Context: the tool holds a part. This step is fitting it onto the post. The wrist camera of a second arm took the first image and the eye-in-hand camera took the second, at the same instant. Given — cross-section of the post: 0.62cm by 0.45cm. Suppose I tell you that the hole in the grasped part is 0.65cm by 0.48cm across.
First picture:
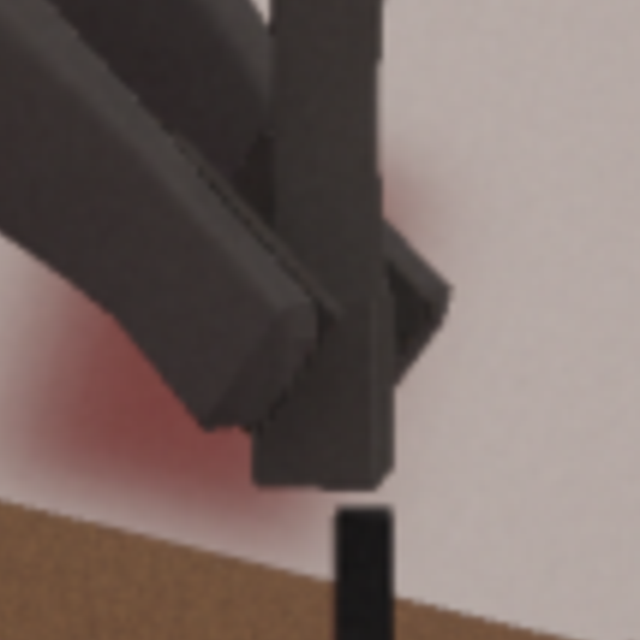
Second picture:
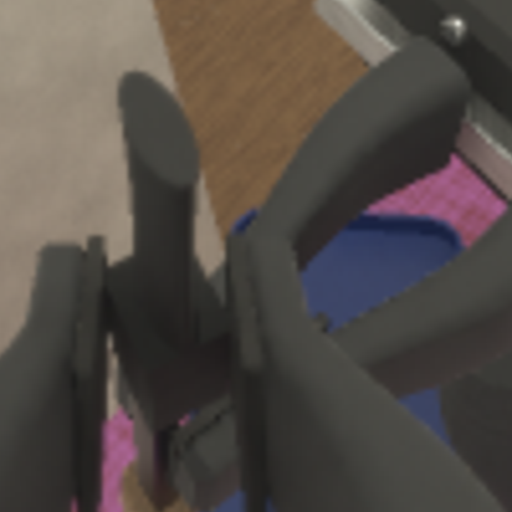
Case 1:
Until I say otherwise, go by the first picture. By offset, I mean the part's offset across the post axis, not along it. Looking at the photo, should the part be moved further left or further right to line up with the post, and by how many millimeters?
Further right, 3.9 mm
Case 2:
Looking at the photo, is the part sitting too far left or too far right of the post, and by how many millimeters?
Too far left, 3.9 mm
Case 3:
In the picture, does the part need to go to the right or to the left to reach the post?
It needs to go to the right.
